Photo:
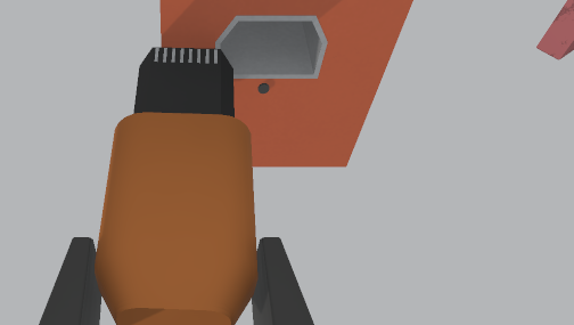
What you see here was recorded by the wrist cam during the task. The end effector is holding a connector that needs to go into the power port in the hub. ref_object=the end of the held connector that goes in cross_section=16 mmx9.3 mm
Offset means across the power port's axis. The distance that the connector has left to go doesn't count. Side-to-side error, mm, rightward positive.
-14.3 mm

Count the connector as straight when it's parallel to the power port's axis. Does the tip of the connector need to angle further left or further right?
Further left

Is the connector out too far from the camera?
Yes

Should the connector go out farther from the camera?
No

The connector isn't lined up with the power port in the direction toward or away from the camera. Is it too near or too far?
Too far
